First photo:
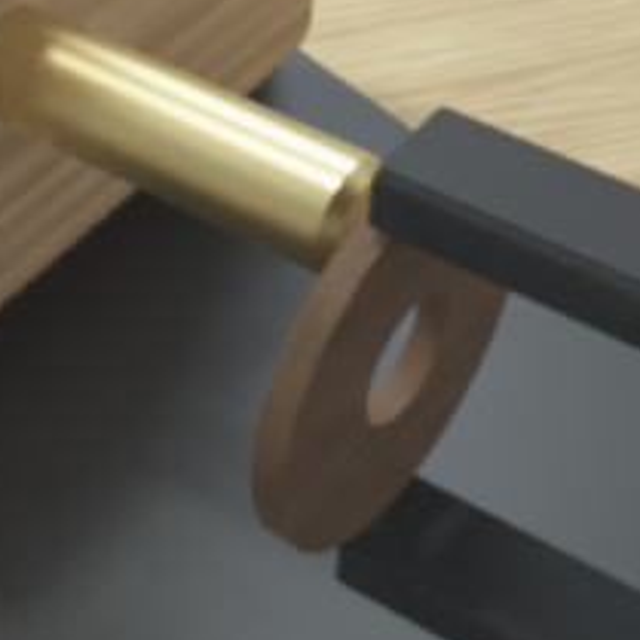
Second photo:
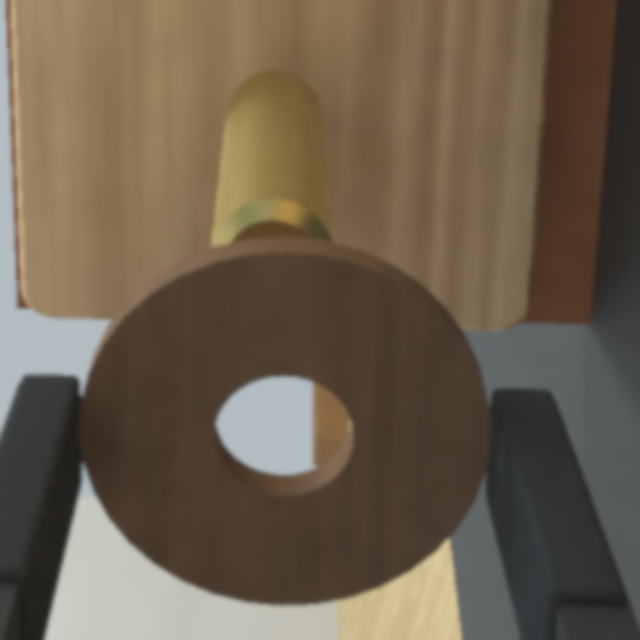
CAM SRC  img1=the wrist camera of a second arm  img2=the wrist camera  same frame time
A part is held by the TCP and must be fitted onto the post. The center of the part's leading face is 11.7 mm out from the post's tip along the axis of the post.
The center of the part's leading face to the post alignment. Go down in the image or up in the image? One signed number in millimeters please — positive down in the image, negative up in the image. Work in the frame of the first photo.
-12.2
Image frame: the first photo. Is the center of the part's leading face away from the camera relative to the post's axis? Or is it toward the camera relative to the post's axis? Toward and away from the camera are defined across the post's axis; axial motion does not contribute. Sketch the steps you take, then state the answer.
The first photo: leading end at (378, 342), post at (363, 223)
The second photo: leading end at (283, 416), post at (272, 263)
Let g be the gap along the axis, d the offset away from the first photo's camera, and s the offset downward in the first photo
s ≈ 12.2 mm
In the first photo it looks 7.4 mm out along the axis: 0.93 g + 0.36 d - 0.01 s = 7.4
In the second photo it looks 18.8 mm out along the axis: 0.44 g - 0.62 d + 0.65 s = 18.8
Solving: g = 11.7 mm, d = -9.3 mm
So: toward
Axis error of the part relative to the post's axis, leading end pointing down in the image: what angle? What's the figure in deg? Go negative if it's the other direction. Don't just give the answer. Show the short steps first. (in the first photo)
Leading end at (378, 342)
10 mm back along its center line: (451, 382)
If it were straight, that would be at (453, 379)
The difference has a component of 3.4 px down in the image
At about 8.77 px/mm, that's 3.4 / 8.77 = 0.4 mm
Its back end leans asin(0.4 / 10) = 2° that way, so its leading end points up in the image
So: -2
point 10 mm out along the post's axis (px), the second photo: (271, 299)
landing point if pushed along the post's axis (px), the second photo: (283, 368)
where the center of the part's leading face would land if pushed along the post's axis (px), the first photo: (294, 301)
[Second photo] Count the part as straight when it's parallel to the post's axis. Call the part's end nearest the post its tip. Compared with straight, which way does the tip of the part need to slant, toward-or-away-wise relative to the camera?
Away from the camera
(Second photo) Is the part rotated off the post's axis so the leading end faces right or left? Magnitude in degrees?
left, 1°
